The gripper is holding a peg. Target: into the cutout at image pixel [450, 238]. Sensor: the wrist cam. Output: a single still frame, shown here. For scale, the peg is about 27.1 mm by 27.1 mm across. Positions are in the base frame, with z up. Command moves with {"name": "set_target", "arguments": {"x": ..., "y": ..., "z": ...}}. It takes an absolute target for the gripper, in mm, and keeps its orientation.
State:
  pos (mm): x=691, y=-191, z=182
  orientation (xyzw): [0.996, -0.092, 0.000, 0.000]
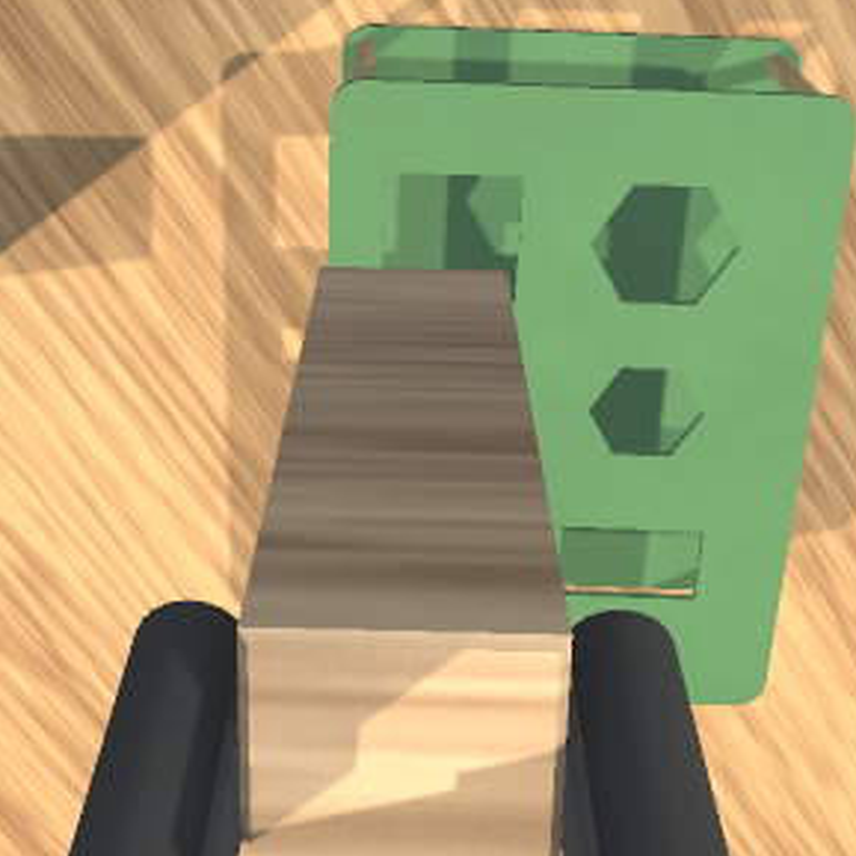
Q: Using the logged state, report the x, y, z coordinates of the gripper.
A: x=691, y=-191, z=182

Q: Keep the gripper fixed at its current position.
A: {"name": "set_target", "arguments": {"x": 691, "y": -191, "z": 182}}

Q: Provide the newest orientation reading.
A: [0.996, -0.092, 0.000, 0.000]
